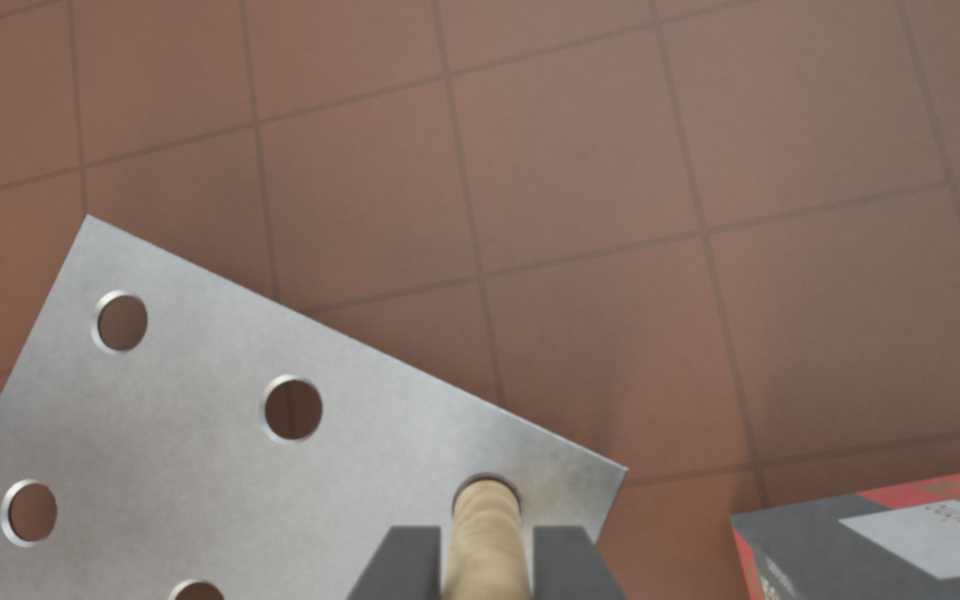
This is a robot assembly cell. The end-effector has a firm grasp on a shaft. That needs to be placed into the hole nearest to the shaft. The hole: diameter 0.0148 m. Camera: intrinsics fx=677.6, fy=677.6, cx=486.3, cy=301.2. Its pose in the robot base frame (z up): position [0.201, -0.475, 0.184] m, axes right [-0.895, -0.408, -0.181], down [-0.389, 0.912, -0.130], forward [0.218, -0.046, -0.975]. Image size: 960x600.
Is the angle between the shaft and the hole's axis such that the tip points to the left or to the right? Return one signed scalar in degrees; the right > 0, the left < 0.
-10
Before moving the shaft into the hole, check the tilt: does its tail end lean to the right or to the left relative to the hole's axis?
right
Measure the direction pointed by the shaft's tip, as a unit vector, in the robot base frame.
[0.22, -0.05, -0.97]
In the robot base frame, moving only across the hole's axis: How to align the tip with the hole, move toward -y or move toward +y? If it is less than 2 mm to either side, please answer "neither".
neither
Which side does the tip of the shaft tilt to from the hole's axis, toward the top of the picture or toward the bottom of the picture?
up
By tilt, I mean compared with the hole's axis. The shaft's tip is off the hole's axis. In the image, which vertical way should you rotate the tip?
Down
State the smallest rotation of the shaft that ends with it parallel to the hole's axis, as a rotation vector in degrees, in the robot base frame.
[3, 13, 0]
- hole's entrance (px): (487, 510)
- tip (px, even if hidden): (486, 511)
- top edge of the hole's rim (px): (487, 476)
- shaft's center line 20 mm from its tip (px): (486, 544)
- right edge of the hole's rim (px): (520, 511)
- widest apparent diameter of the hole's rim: 68 px
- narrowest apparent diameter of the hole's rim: 64 px
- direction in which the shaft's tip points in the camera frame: [0.00, 0.00, 1.00]
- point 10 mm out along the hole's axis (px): (479, 518)
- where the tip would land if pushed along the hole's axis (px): (488, 510)
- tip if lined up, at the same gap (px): (486, 511)
